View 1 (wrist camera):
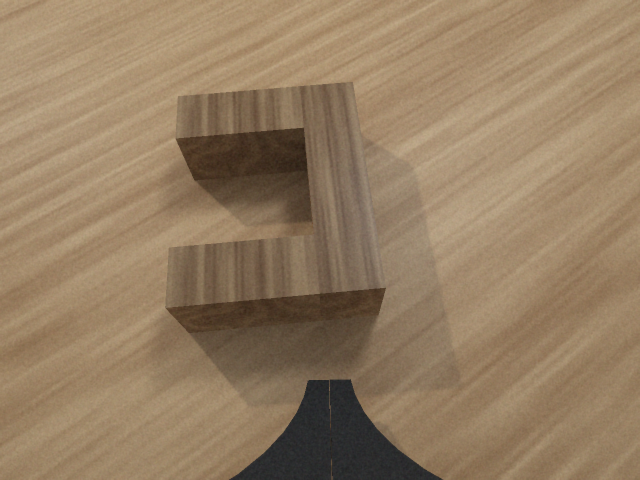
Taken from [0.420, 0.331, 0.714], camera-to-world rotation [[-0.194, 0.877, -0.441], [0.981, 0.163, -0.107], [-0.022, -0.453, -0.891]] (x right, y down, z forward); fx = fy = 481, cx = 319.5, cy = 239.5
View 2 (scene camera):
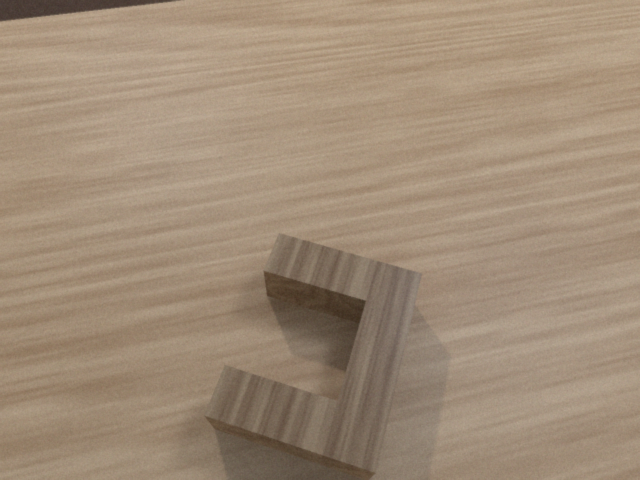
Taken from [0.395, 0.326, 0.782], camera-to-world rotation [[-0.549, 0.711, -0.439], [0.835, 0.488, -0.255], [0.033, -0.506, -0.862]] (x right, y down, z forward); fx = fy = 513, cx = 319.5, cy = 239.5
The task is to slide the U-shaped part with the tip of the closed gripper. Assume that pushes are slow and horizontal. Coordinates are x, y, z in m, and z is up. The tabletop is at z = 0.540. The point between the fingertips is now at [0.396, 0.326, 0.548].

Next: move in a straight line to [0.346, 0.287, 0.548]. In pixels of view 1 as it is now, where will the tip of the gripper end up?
[253, 247]

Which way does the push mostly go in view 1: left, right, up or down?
up

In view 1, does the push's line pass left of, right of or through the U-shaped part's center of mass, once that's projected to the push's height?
Left of it

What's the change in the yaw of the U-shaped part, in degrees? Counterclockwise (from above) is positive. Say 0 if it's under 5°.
-14
